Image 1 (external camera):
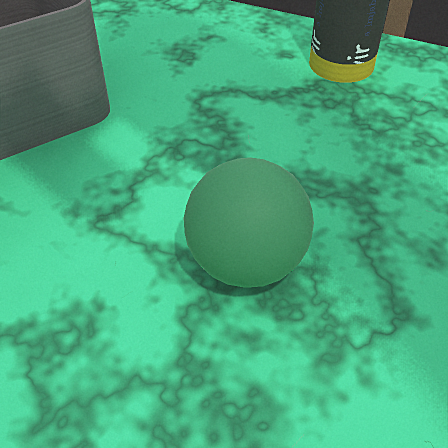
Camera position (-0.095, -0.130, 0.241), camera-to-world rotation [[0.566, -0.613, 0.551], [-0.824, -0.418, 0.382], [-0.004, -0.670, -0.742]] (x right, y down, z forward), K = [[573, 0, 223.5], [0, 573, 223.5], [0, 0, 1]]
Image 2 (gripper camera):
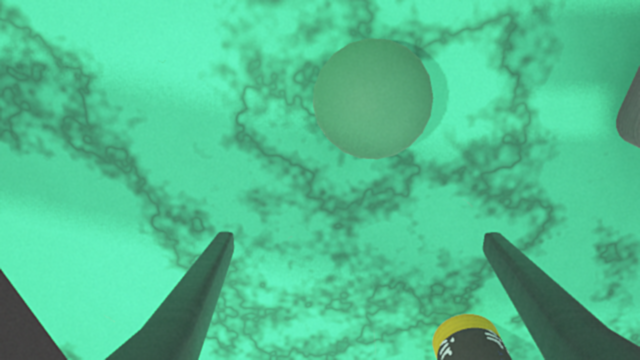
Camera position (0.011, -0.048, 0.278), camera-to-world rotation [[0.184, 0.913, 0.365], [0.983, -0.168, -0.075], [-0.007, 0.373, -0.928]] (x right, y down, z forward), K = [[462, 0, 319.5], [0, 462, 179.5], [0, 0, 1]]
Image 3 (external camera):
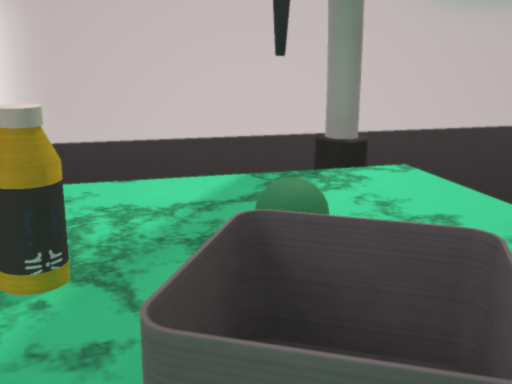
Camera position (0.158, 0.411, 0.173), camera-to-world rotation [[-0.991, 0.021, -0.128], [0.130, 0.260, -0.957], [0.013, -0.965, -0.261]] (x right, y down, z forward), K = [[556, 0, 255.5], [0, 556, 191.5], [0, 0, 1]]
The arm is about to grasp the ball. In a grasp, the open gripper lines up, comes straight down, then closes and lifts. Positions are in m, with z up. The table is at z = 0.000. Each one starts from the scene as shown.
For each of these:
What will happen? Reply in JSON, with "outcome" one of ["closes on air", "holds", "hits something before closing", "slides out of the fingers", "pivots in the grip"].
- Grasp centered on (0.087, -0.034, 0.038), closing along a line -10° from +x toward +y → {"outcome": "hits something before closing"}
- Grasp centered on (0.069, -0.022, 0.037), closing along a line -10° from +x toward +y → {"outcome": "holds"}
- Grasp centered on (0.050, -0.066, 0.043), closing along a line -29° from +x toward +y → {"outcome": "closes on air"}
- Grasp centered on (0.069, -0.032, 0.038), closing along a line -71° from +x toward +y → {"outcome": "holds"}
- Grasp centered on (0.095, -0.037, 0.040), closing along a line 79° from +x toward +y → {"outcome": "slides out of the fingers"}
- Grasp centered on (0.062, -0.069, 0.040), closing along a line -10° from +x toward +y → {"outcome": "closes on air"}
